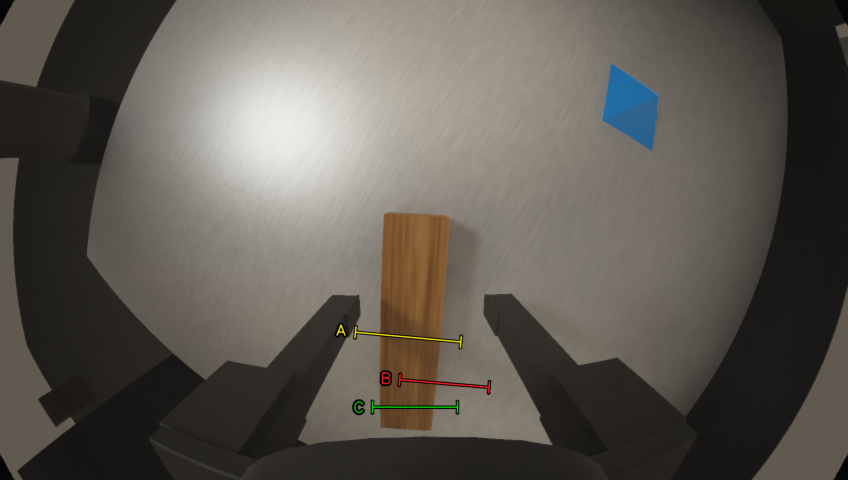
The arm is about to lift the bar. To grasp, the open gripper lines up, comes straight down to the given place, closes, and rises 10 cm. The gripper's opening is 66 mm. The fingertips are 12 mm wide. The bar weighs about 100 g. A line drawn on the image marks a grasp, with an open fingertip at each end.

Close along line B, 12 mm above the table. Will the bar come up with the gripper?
No
